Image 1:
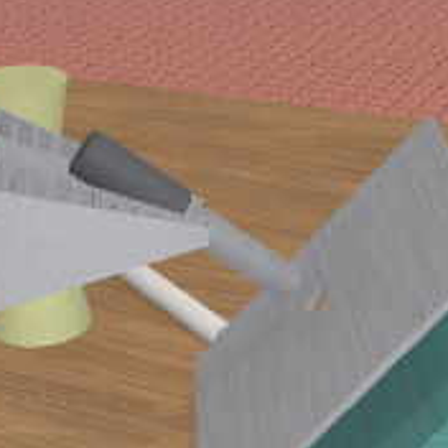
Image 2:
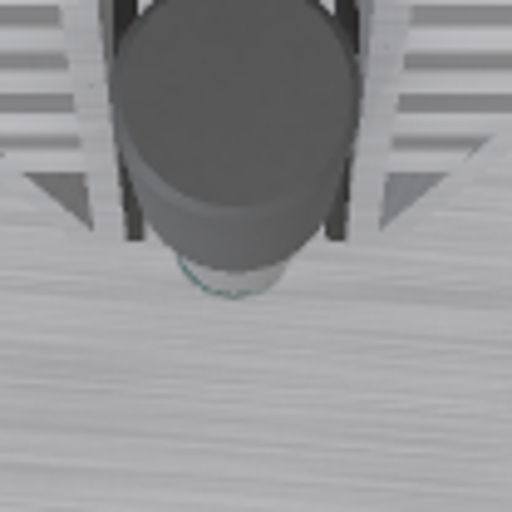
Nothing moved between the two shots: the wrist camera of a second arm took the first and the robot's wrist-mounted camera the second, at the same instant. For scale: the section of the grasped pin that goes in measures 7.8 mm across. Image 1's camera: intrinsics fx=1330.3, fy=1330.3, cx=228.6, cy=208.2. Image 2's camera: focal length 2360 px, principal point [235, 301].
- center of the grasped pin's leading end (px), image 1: [291, 284]
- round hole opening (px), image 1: [315, 302]
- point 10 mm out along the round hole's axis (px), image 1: [282, 276]
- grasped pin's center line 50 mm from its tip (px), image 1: [102, 163]
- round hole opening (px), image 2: [234, 237]
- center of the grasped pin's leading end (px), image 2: [236, 234]
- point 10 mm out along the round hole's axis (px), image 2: [236, 233]
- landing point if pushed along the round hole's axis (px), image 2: [234, 237]
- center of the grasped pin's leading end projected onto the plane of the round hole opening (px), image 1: [315, 303]

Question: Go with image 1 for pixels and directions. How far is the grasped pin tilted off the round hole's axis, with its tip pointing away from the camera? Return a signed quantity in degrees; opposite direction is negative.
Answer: 0

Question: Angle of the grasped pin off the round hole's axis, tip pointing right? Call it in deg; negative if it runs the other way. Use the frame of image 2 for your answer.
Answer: 1

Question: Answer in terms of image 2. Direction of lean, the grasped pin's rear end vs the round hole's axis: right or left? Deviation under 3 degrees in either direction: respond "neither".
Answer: neither
